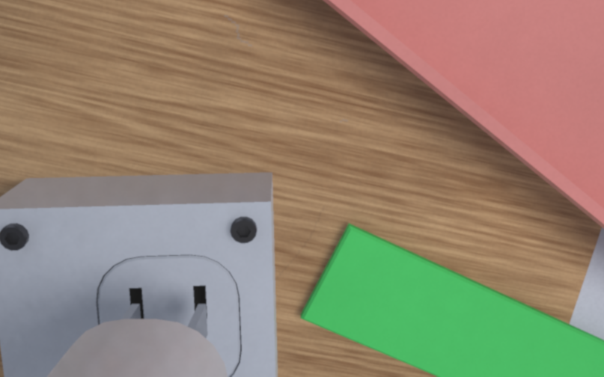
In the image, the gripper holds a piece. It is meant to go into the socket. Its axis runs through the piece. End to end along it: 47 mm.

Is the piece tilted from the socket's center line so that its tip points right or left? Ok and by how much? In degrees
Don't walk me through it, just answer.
5.1° right
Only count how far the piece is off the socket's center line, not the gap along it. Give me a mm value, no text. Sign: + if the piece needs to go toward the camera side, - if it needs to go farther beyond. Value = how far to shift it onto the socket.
-1.1
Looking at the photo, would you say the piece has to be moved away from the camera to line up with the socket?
Yes
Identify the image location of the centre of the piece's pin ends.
(171, 342)
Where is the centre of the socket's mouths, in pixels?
(170, 326)
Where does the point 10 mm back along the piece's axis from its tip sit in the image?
(157, 370)
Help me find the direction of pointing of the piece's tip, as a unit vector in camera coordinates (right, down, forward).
[0.01, -0.22, 0.98]
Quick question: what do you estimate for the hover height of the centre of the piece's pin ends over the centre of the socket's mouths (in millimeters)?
7.8
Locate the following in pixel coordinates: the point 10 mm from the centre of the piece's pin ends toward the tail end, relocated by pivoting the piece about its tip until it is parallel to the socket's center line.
(163, 370)
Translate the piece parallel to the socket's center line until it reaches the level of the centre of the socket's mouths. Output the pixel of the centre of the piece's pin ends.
(178, 323)
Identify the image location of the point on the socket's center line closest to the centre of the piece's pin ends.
(163, 345)
